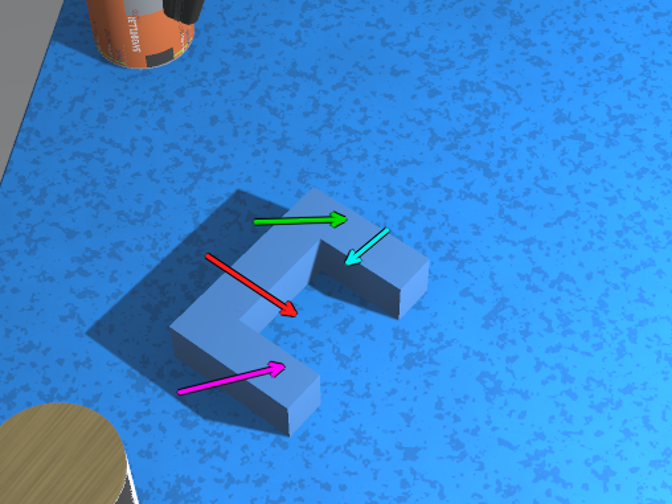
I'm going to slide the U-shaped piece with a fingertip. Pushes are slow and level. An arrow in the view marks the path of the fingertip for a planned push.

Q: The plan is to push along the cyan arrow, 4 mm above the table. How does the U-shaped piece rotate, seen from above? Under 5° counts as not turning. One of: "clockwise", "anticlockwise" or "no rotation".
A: no rotation
